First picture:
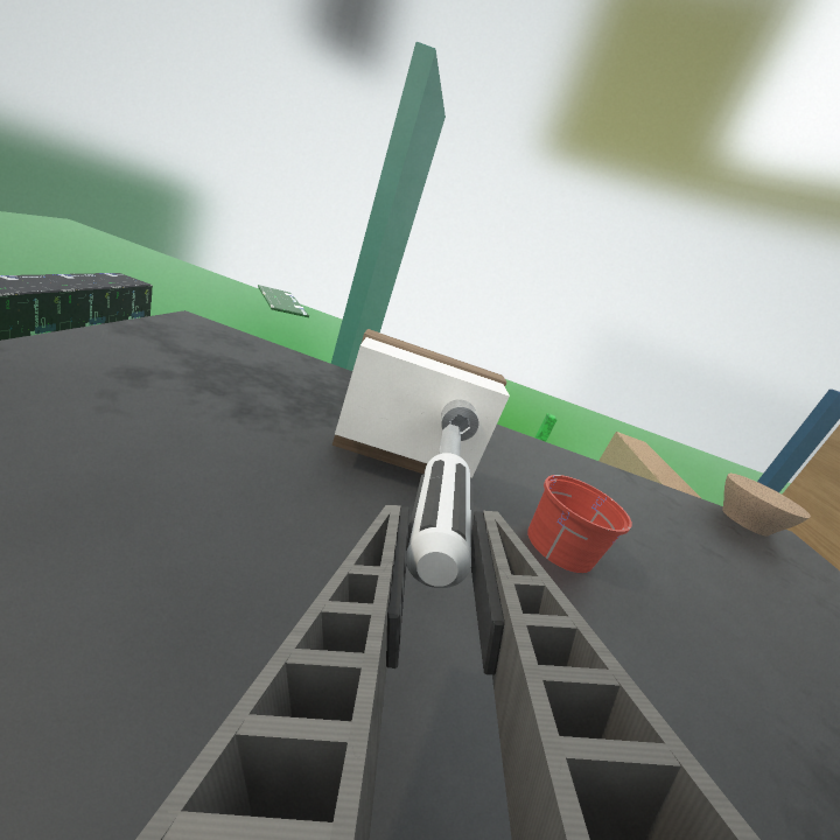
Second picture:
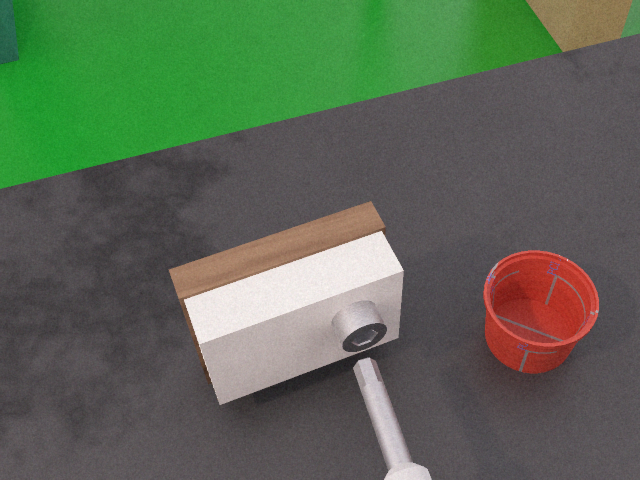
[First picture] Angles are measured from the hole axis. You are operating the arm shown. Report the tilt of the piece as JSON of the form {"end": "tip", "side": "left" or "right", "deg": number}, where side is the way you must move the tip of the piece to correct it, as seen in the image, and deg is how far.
{"end": "tip", "side": "left", "deg": 4.0}
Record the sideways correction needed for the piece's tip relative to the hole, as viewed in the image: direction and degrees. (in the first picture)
Left, 4.0°
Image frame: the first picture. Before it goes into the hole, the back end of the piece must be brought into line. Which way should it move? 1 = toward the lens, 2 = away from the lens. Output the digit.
2
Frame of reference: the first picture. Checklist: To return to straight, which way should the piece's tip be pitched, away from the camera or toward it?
The tip should be pitched 5.6° toward the camera.
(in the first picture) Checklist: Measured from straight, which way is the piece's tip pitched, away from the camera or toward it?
The tip is pitched 5.6° away from the camera.
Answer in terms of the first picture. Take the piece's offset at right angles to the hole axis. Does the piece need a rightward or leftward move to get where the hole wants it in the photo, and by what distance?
Rightward, 4.1 mm
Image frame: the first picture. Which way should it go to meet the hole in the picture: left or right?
Right
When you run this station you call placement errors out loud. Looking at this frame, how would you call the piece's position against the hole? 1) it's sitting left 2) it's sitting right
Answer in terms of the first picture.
1
